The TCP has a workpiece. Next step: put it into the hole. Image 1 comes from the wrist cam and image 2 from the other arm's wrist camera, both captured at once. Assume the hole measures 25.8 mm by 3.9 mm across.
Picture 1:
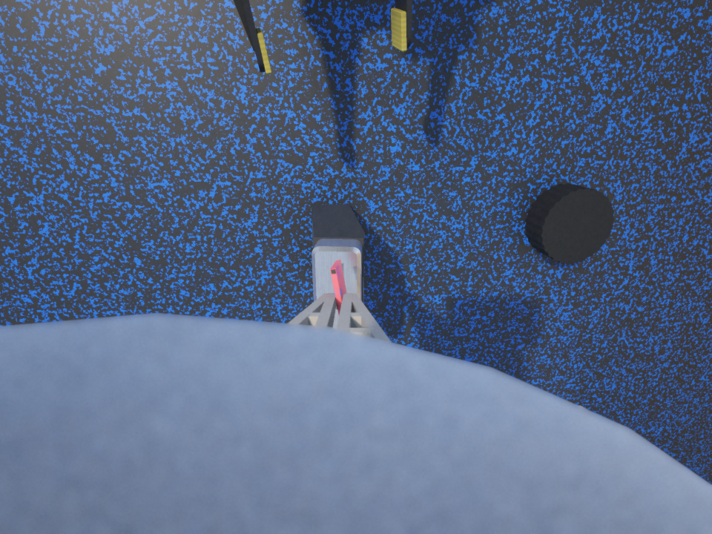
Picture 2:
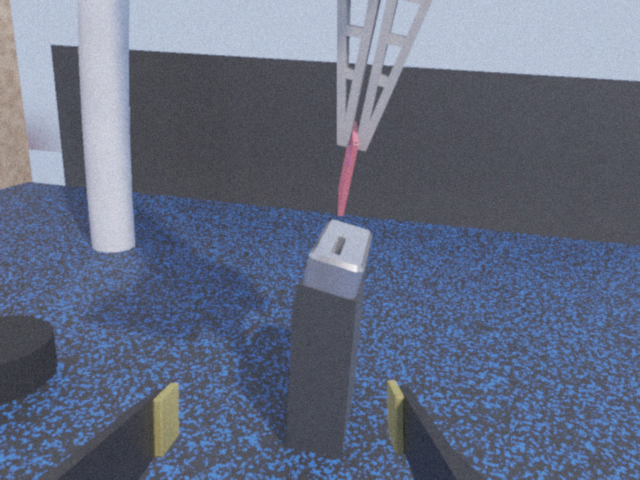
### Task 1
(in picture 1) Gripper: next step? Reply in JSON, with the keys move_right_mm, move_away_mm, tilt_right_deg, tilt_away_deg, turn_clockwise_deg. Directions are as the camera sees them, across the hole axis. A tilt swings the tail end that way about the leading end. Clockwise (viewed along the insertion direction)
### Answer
{"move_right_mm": -1.6, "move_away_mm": 11.7, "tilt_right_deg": 1, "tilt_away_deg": 14, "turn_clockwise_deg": 11}

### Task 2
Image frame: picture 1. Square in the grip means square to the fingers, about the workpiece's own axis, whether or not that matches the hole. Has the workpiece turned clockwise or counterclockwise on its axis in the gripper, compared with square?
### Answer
counterclockwise
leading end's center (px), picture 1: (343, 286)
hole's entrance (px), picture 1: (339, 287)
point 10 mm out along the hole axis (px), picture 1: (337, 295)
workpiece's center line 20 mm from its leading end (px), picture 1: (340, 294)
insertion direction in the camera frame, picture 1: [0.04, -0.36, 0.93]
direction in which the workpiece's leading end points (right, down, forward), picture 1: [0.00, -0.13, 0.99]
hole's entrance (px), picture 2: (339, 244)
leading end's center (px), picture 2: (340, 201)
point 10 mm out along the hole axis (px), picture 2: (345, 225)
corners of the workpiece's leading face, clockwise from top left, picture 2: (338, 188), (343, 189), (343, 216), (338, 215)
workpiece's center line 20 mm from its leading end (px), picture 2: (349, 159)
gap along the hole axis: 2.30 cm
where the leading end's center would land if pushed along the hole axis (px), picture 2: (327, 249)
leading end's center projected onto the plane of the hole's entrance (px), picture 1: (347, 267)
